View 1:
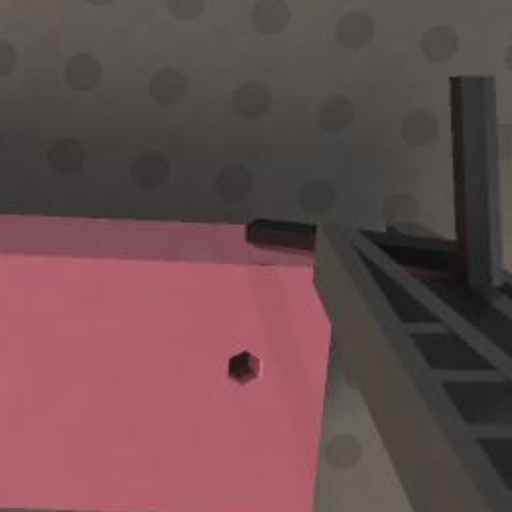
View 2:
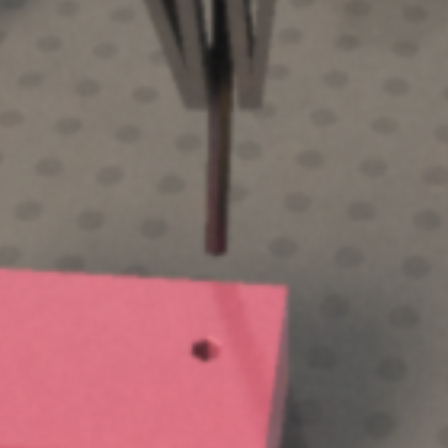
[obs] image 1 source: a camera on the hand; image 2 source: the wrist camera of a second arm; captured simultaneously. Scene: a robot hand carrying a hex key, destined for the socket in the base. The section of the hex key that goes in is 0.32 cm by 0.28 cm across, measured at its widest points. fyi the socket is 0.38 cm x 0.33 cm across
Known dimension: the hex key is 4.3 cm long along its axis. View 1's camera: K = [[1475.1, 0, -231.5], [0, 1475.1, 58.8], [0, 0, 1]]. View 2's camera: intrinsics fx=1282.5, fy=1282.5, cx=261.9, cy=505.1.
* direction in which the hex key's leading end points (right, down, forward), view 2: [-0.05, 0.72, 0.70]

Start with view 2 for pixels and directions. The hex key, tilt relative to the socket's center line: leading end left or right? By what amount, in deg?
left, 6°

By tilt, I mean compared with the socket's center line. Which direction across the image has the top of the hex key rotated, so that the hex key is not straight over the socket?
Right
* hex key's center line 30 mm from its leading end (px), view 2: (223, 22)

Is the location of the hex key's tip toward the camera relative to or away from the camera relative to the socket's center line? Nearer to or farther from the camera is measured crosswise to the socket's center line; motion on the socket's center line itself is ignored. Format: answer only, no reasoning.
away

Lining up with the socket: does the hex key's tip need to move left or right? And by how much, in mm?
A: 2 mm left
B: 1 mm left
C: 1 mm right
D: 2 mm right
A
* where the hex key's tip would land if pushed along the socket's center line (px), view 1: (252, 229)
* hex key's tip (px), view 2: (216, 251)

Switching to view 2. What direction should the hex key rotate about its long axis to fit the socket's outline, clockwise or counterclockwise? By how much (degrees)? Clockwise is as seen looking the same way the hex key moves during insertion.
clockwise, 3°
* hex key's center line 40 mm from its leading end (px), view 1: (471, 262)
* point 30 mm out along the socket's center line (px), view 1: (360, 489)
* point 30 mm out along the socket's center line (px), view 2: (187, 157)
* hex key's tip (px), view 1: (257, 233)
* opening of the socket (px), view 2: (206, 349)
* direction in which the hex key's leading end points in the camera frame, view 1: [-0.08, 0.06, 0.99]
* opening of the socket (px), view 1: (245, 368)

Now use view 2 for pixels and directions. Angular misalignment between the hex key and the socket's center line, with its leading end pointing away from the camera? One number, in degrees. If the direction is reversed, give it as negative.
-11

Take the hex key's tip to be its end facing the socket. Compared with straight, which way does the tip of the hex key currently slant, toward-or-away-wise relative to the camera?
Toward the camera
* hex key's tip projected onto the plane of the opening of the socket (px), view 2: (216, 260)

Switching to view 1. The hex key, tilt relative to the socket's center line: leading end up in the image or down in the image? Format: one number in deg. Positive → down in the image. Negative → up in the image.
12
